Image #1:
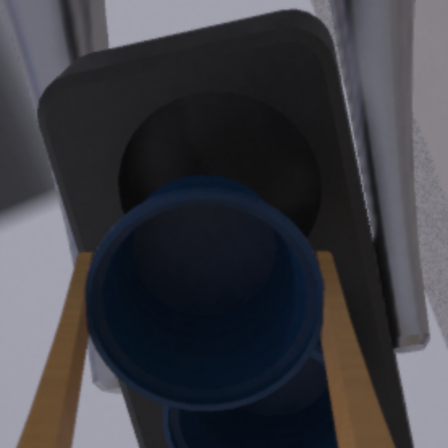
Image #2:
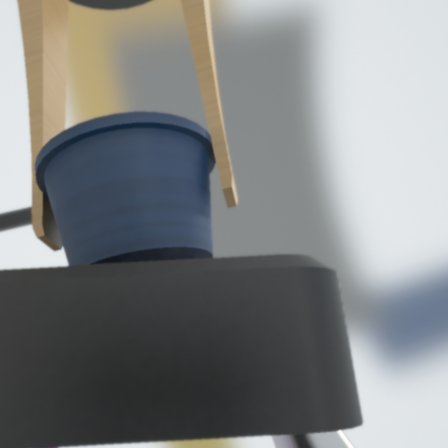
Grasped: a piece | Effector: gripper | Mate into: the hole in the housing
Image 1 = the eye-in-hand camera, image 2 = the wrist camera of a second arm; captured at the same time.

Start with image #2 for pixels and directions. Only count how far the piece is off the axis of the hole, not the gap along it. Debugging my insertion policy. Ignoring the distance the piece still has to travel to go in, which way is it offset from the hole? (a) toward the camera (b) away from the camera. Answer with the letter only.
b
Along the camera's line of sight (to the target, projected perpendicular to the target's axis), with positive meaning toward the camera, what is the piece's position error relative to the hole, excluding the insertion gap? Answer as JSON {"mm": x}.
{"mm": -7.0}
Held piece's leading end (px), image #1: (204, 248)
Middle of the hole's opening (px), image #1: (218, 190)
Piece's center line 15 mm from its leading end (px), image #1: (204, 287)
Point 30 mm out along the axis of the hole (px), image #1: (197, 268)
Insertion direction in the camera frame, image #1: [0.13, -0.35, 0.93]
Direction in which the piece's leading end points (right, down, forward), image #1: [0.02, -0.32, 0.95]
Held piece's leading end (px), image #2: (143, 269)
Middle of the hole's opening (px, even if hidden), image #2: (120, 299)
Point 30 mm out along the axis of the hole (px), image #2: (117, 136)
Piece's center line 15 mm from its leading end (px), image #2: (132, 195)
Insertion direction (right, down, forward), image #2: [0.05, 0.96, -0.28]
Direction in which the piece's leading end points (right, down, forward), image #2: [0.17, 0.95, -0.27]
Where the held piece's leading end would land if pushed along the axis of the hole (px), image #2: (145, 305)
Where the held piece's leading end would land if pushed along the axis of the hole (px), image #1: (208, 232)
